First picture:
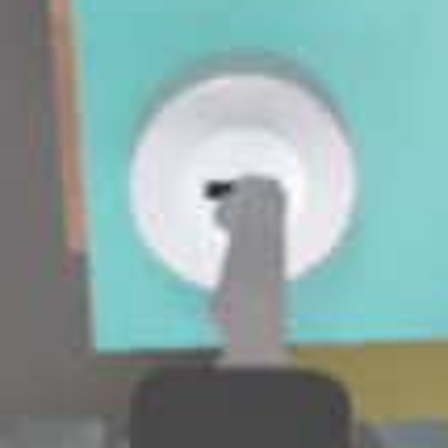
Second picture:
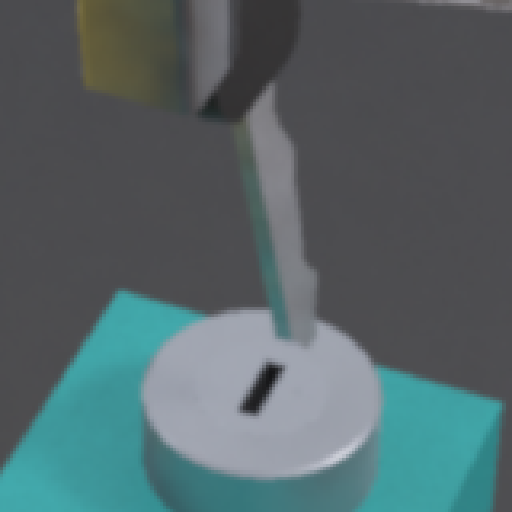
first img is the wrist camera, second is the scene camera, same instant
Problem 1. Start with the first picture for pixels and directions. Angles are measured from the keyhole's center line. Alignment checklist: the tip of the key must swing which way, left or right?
left
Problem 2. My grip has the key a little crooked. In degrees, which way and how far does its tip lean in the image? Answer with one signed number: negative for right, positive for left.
-4°
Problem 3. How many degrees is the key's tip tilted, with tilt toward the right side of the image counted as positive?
4°
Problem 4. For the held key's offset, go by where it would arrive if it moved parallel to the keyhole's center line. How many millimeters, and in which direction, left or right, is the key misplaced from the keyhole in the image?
1 mm, right
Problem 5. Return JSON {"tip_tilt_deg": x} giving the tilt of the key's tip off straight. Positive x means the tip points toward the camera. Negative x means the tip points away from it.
{"tip_tilt_deg": 13}
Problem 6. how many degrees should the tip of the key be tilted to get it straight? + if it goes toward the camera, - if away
-13°
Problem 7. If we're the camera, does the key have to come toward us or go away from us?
away from us
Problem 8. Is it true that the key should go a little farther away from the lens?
Yes
